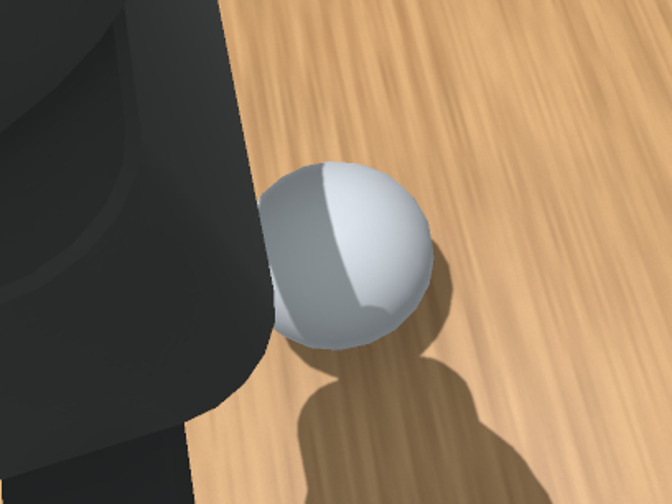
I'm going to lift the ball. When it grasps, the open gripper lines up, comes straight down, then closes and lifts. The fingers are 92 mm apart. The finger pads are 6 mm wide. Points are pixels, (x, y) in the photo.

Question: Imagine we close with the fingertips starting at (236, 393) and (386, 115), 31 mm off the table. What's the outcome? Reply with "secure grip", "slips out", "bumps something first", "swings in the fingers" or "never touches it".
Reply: secure grip
